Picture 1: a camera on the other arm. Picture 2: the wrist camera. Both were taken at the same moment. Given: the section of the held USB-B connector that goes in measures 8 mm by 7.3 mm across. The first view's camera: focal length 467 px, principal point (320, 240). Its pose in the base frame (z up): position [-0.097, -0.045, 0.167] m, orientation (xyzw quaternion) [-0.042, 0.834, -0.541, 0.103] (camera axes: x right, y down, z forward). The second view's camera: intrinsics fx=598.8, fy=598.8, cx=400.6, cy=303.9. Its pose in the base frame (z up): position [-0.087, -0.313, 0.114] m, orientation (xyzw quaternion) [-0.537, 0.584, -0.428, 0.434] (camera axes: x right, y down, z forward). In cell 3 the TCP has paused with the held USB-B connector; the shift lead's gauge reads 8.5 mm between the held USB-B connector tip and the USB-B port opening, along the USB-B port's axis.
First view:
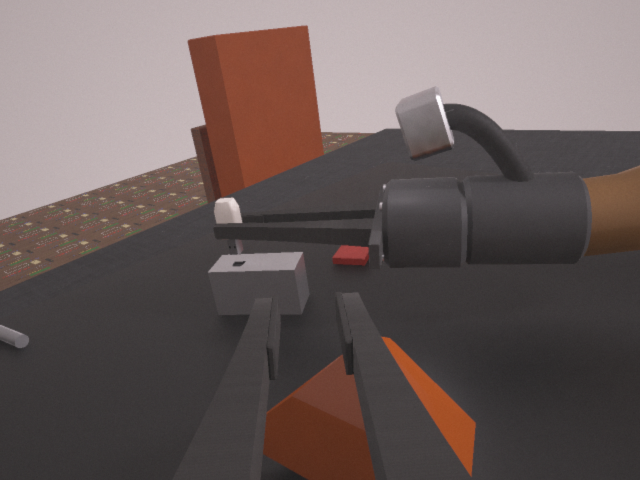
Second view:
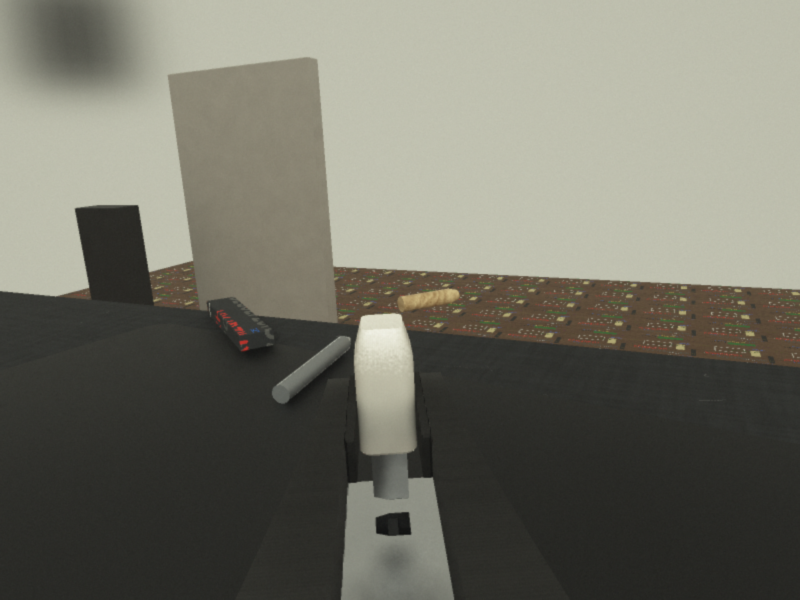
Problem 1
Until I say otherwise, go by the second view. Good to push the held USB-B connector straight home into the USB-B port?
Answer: Yes. It's lined up and straight, so push it straight in.
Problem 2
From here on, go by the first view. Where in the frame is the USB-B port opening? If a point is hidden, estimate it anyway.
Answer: (238, 263)
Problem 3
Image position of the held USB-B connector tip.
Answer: (236, 252)
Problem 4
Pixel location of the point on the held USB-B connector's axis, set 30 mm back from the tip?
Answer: (226, 211)
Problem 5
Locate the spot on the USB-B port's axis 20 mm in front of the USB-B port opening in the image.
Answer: (232, 237)
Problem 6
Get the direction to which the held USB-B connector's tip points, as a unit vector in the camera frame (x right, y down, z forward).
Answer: [0.13, 0.91, 0.39]
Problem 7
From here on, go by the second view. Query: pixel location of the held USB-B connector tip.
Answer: (391, 489)
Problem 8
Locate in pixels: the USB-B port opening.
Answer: (393, 524)
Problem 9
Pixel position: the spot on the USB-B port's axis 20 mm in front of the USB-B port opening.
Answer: (388, 440)
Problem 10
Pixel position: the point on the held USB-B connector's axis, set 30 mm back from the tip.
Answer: (383, 357)
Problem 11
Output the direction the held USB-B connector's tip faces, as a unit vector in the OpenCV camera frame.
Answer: [0.05, 0.97, 0.26]
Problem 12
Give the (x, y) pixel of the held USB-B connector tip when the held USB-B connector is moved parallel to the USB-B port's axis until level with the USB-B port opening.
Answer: (393, 524)
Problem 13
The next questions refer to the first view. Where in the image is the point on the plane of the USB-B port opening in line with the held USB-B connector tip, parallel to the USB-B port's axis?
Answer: (238, 263)
